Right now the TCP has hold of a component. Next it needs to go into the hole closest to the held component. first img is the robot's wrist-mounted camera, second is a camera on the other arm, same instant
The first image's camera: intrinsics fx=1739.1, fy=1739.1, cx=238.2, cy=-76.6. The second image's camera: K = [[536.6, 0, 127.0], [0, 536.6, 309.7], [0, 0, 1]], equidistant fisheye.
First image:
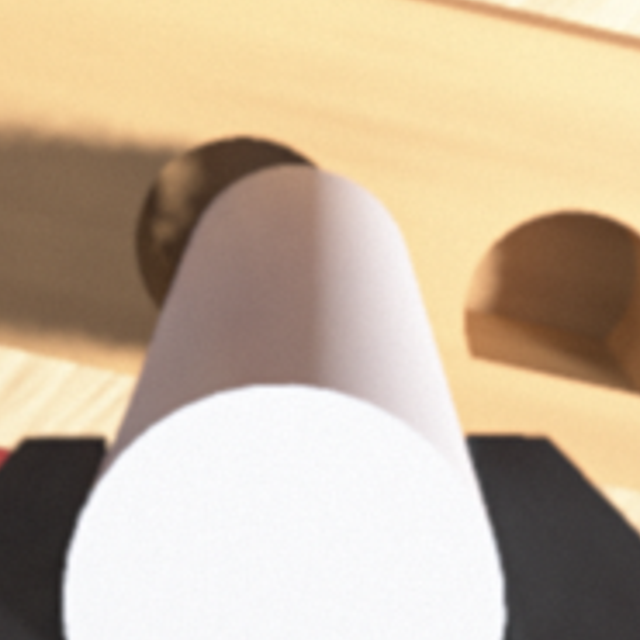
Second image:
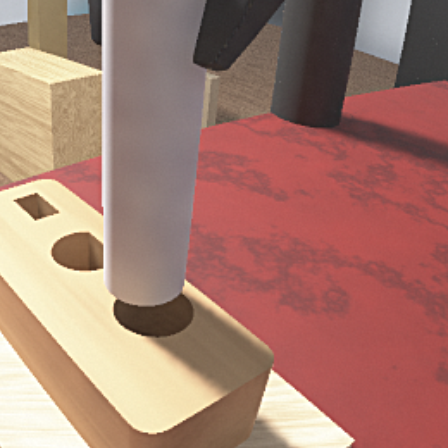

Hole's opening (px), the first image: [243, 243]
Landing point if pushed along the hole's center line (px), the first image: [295, 261]
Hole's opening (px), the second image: [153, 309]
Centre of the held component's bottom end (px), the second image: [144, 278]
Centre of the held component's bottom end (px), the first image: [297, 277]
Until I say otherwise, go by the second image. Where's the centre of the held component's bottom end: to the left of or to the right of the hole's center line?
Left
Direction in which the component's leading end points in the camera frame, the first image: [0.04, 0.01, 1.00]
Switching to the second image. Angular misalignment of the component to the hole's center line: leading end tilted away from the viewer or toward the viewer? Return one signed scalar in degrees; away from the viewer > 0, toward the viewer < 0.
3.0
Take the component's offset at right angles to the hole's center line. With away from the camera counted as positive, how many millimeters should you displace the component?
-5.5 mm
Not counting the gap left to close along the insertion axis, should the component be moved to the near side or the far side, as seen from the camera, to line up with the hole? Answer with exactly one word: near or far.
near
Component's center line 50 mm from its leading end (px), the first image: [292, 395]
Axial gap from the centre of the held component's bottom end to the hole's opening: 0.77 cm
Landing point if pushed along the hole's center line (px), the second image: [143, 297]
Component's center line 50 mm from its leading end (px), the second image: [151, 129]
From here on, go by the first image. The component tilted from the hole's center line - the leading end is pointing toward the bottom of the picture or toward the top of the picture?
Down
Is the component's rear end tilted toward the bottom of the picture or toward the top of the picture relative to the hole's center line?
Up
